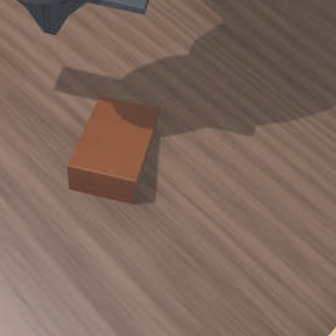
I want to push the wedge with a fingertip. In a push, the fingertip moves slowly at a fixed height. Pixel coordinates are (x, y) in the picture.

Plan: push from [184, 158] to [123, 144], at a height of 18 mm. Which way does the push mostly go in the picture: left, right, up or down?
left

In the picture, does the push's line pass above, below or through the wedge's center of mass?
Above it

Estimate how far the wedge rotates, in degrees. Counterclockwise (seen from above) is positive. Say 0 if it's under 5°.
11
